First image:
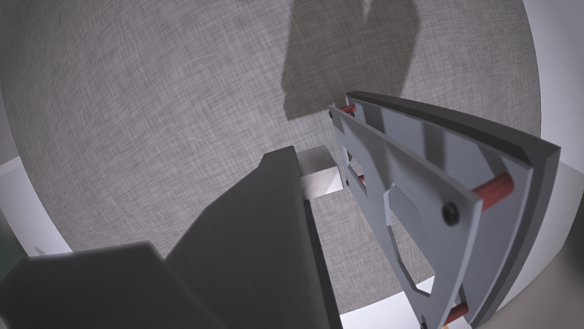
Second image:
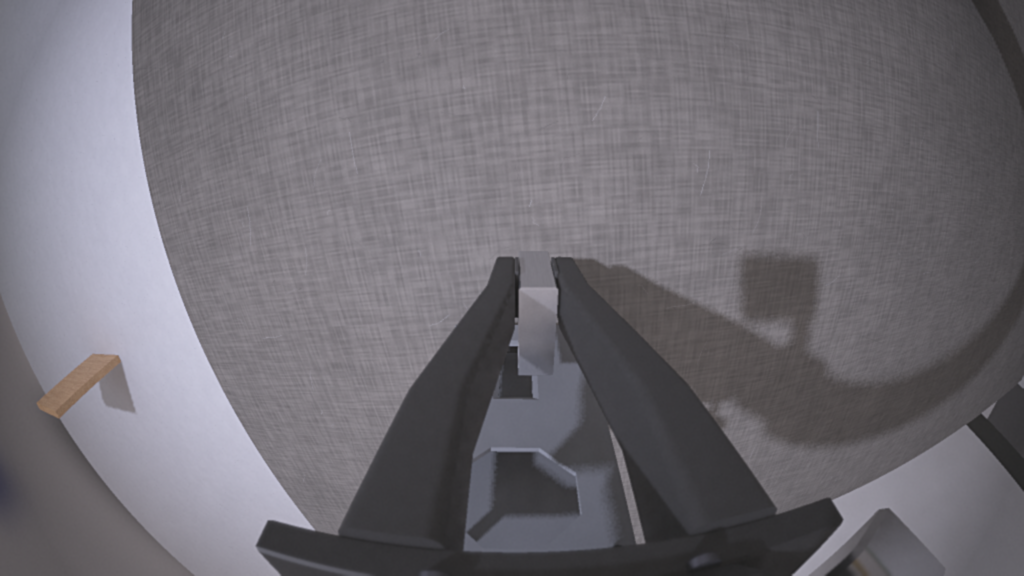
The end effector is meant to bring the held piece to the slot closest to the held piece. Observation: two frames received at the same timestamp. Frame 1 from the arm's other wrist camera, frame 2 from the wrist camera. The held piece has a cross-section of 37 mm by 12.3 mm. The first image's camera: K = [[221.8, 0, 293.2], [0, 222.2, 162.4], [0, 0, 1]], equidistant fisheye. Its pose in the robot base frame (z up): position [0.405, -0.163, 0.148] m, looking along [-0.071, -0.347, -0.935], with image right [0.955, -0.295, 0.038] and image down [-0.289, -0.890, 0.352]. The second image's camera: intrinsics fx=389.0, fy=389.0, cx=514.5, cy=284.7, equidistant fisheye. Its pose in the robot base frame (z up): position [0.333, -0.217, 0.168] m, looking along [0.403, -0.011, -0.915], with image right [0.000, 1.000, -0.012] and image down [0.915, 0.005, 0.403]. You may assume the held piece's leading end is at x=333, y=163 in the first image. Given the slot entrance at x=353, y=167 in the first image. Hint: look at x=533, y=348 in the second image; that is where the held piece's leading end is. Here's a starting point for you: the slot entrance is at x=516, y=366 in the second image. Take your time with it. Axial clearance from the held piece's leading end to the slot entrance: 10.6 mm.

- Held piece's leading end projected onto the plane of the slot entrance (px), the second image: x=533, y=369
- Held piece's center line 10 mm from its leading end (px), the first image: x=315, y=168
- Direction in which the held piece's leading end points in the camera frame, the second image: [0.00, 0.92, 0.40]
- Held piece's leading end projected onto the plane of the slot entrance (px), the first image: x=352, y=157
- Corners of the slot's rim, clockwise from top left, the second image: x=502, y=342, x=530, y=342, x=533, y=395, x=498, y=395
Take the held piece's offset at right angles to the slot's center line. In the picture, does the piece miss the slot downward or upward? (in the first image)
It misses upward in the picture.
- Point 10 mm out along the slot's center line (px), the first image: x=336, y=172
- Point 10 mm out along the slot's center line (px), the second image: x=516, y=346
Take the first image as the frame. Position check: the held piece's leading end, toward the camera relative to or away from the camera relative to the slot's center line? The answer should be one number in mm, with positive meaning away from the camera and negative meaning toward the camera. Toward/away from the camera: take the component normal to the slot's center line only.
-5
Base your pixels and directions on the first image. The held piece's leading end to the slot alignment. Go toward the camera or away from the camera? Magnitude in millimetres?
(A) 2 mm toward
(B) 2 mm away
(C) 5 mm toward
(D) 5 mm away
D
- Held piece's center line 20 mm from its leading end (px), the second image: x=534, y=303
